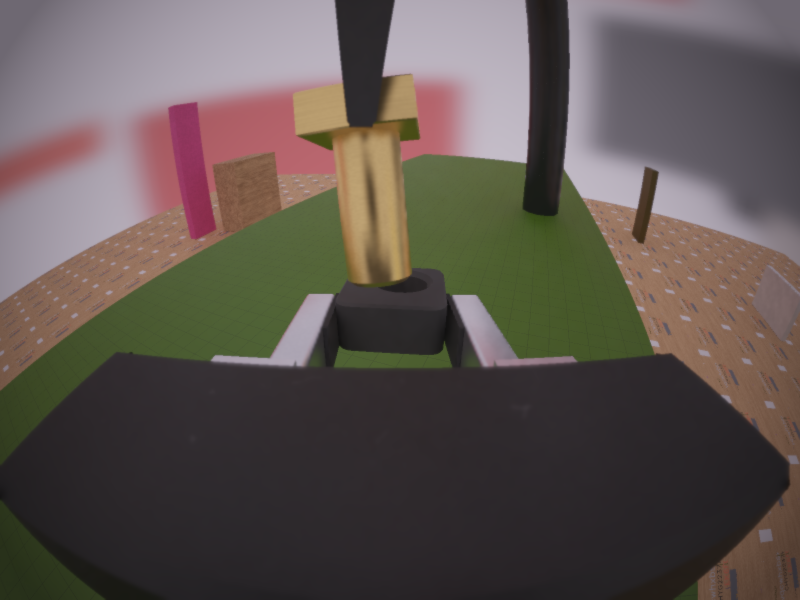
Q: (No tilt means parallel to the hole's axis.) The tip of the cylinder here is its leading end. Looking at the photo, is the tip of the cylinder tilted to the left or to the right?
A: To the right.
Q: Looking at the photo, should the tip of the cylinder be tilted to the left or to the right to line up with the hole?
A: To the left.
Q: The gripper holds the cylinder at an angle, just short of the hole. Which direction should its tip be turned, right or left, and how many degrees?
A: Left, 5.9 degrees
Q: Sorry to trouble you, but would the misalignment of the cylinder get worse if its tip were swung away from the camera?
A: No
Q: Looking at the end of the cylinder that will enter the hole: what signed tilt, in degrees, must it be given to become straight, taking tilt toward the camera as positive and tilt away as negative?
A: -8.7°
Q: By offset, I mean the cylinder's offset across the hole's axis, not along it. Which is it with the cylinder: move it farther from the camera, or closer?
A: Move it farther from the camera, 28 mm.
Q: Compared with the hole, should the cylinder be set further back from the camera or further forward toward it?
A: Further back
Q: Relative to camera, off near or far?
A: Near
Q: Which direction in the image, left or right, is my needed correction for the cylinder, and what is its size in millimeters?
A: Right, 8 mm
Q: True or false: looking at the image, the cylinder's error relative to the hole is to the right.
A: False
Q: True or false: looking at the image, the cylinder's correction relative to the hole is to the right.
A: True
